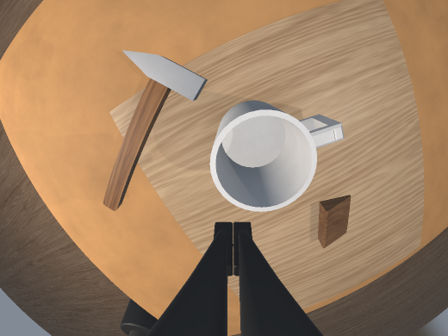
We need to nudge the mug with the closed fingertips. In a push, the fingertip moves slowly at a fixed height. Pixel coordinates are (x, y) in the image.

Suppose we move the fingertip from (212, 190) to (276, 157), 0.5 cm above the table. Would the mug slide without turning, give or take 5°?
No
